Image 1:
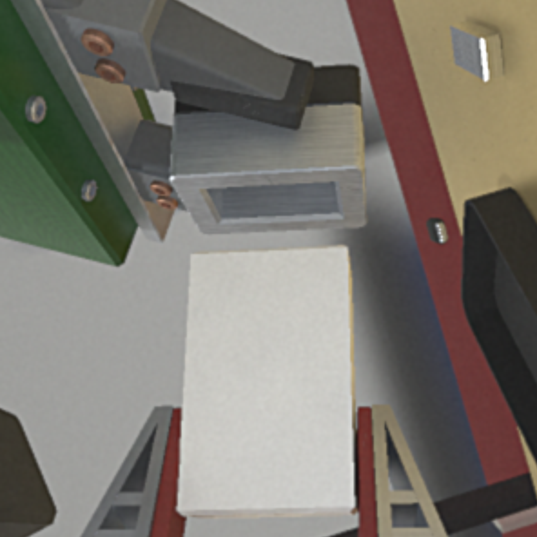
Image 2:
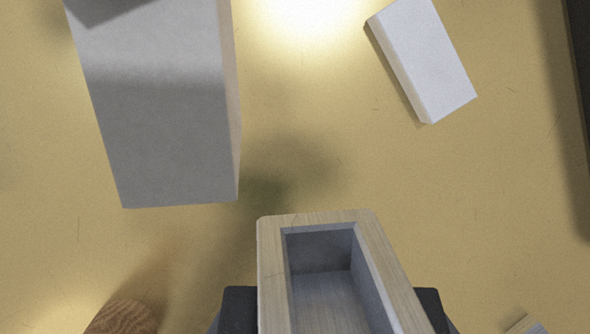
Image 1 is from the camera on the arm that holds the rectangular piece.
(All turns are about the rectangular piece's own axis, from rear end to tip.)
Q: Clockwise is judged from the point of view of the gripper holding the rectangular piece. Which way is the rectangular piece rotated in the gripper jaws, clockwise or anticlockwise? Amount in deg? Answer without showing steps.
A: Anticlockwise, 4°

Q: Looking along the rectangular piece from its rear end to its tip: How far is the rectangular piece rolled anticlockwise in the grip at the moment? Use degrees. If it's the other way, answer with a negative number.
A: +4

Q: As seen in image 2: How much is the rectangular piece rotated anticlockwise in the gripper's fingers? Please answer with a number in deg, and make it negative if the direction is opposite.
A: +4

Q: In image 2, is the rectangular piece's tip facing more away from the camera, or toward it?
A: Away

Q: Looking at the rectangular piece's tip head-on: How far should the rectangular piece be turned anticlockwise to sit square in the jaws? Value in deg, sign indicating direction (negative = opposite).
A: +4
